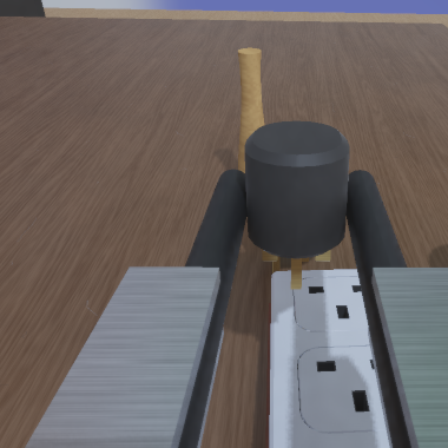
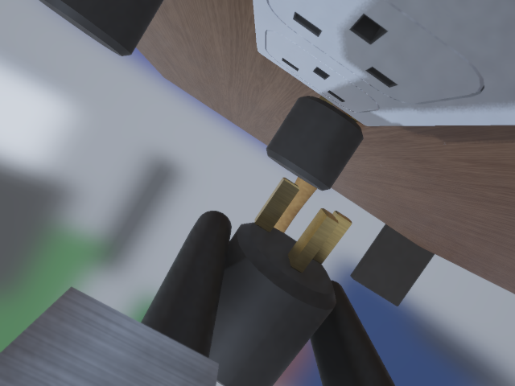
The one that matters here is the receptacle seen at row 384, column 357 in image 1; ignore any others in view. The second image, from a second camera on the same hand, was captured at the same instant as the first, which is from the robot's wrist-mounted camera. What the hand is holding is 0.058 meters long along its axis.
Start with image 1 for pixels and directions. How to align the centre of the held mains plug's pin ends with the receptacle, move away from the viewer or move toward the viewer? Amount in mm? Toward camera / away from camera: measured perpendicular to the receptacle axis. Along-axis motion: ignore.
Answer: 20.4 mm toward

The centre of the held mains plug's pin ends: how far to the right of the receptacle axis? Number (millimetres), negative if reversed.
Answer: -25.6
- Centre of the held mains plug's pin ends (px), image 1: (296, 272)
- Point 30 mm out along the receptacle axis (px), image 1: (361, 322)
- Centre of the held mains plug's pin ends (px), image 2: (324, 207)
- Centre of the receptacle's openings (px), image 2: (355, 41)
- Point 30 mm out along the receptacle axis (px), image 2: (277, 159)
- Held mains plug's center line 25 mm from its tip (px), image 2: (280, 268)
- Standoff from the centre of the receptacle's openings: 35.7 mm
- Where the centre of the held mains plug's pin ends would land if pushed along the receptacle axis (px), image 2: (395, 107)
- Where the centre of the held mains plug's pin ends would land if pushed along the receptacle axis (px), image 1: (295, 341)

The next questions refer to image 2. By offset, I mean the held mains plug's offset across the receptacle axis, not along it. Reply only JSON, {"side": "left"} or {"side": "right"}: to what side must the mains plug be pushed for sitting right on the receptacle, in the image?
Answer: {"side": "left"}

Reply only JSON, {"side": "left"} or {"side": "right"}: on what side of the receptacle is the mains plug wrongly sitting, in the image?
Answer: {"side": "right"}

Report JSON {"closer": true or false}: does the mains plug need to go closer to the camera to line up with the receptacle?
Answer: {"closer": true}

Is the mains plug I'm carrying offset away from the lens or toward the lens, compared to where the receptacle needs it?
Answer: It's offset away from the lens.
